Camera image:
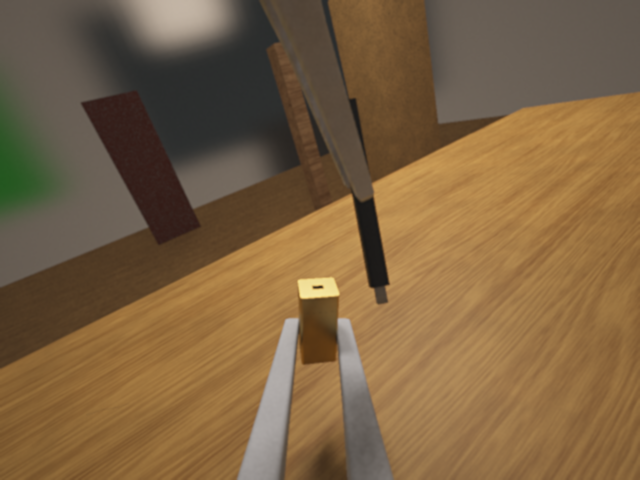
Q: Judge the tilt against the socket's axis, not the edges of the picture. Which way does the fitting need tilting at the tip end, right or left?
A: Left

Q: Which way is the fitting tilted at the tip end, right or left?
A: Right

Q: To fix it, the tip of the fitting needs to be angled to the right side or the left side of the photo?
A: It needs to be angled to the left side.

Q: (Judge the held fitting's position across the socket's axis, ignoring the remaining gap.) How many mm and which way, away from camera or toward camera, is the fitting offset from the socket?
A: 11.3 mm toward the camera.

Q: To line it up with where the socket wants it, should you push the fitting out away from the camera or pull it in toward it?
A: Push out

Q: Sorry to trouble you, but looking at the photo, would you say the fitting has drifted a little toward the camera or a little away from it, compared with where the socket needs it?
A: toward

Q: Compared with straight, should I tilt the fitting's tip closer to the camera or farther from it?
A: Farther from the camera.

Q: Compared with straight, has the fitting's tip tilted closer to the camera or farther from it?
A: Closer to the camera.

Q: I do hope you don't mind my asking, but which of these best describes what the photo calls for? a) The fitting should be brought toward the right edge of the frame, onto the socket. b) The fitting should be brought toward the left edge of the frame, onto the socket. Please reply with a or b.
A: b
